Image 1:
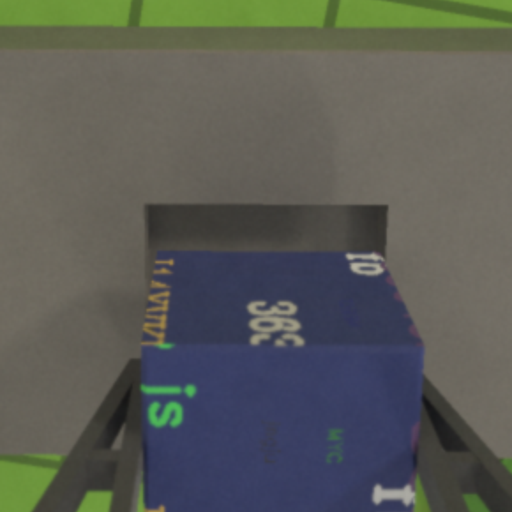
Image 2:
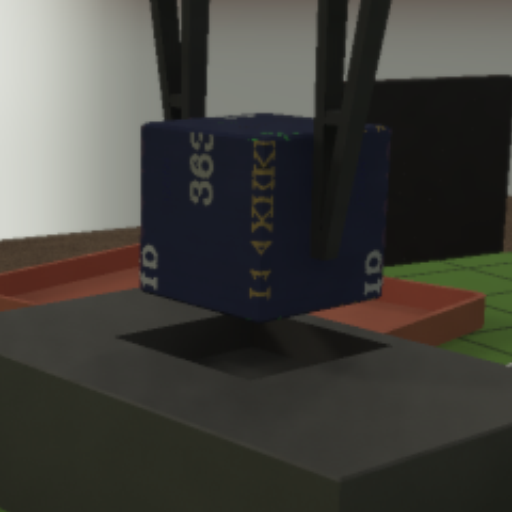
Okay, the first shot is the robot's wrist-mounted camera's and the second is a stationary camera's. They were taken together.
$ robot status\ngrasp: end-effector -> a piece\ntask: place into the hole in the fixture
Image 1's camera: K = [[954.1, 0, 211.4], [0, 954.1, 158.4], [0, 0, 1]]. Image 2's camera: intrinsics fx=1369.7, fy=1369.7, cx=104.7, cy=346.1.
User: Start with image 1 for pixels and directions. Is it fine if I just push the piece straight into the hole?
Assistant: Yes. It's lined up and straight, so guide it straight in.
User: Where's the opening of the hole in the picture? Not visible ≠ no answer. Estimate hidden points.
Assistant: (264, 317)
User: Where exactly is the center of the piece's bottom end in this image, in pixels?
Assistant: (266, 351)
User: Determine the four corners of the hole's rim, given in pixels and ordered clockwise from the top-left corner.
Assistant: (144, 203), (388, 205), (376, 424), (147, 423)
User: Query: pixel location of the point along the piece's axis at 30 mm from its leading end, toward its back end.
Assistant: (277, 447)
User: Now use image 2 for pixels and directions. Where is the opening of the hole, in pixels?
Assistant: (251, 341)
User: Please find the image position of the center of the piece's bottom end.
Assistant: (259, 295)
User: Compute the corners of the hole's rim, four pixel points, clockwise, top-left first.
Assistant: (113, 336), (253, 308), (393, 345), (249, 380)
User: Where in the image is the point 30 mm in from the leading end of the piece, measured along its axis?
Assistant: (264, 155)
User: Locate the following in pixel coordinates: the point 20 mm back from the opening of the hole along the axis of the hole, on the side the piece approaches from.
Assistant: (254, 250)
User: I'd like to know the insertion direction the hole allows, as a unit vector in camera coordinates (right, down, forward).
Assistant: [0.00, 0.97, 0.26]
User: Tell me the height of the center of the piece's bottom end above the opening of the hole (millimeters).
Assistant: 9.8 mm
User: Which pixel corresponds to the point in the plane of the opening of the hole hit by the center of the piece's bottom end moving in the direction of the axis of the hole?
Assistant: (258, 340)
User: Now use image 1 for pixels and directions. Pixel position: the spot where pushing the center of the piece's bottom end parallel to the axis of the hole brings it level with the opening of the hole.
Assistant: (263, 327)
